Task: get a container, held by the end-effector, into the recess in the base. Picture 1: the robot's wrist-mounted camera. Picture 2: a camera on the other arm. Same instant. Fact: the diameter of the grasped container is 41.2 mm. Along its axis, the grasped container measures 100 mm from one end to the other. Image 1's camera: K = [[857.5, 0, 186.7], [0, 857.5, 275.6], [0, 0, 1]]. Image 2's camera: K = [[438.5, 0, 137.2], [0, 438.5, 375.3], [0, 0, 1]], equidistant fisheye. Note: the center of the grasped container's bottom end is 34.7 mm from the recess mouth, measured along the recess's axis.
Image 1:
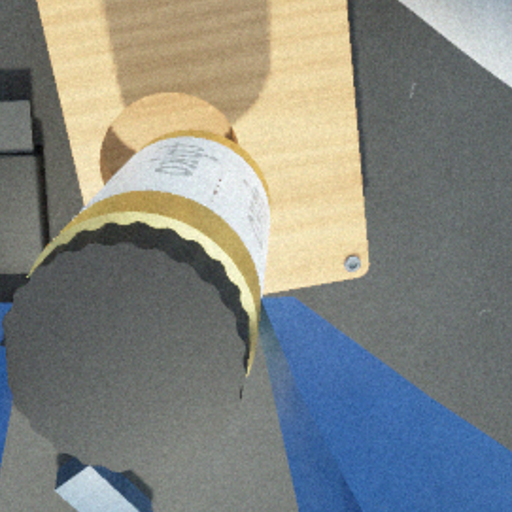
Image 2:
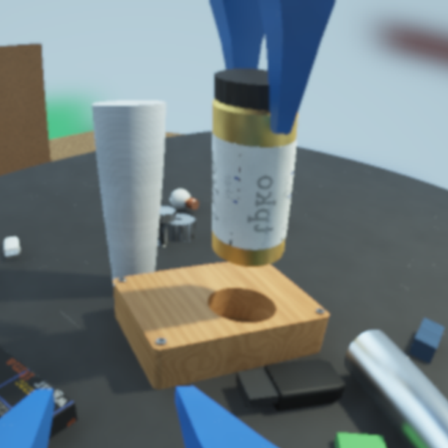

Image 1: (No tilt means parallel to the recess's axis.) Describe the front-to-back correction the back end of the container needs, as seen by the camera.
Leaning away from the camera
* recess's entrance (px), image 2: (242,304)
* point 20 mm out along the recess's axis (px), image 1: (173,184)
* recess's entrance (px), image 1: (170,163)
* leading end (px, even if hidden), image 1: (193,206)
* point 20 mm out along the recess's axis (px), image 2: (245,274)
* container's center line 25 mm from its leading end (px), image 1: (181,232)
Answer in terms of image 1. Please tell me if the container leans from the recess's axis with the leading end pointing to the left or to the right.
right
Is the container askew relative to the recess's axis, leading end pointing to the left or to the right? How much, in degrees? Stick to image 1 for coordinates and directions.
9° right
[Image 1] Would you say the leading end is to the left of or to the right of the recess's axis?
right
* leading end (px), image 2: (247,248)
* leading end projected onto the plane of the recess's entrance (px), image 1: (186,167)
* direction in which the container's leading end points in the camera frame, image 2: [0.09, 0.63, 0.77]
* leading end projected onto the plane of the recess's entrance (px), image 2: (241,300)
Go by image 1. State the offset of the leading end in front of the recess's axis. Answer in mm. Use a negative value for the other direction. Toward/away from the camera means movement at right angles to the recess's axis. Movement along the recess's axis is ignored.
-2.1
